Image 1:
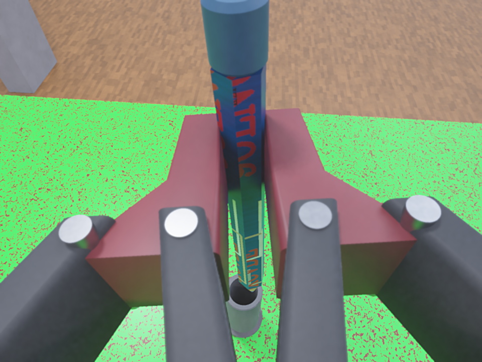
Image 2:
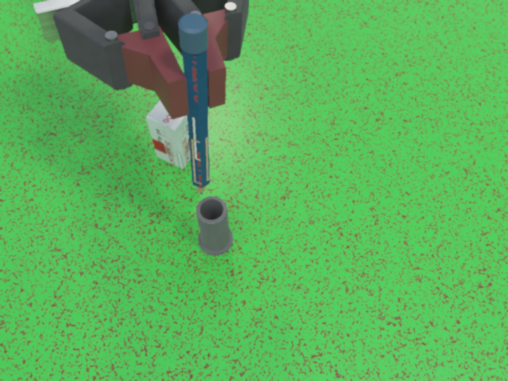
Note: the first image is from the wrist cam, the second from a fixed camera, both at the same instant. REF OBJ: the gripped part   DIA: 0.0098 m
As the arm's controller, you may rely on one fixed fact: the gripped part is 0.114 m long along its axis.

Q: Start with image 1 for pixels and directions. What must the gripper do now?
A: Tilt the gripped part's top 3.3° right, pivoting on its lower end. Move the gripped part 3.6 mm left and 4.1 mm to the far side. Then push it straight in.
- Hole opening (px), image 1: [243, 290]
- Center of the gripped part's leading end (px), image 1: [252, 290]
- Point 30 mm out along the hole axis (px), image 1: [244, 261]
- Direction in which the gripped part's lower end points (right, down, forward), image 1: [0.05, 0.62, 0.78]
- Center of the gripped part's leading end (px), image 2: [201, 193]
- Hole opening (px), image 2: [211, 209]
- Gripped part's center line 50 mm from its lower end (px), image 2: [198, 135]
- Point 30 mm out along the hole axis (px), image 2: [207, 180]
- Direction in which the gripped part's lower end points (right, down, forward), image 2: [-0.06, 0.51, 0.86]
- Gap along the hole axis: 12.1 mm
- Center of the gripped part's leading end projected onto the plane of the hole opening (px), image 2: [203, 204]
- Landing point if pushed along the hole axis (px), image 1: [251, 300]
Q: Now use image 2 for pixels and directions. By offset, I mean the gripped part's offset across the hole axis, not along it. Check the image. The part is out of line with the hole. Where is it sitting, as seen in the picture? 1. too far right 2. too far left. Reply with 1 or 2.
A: 2
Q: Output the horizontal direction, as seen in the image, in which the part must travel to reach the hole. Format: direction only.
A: right
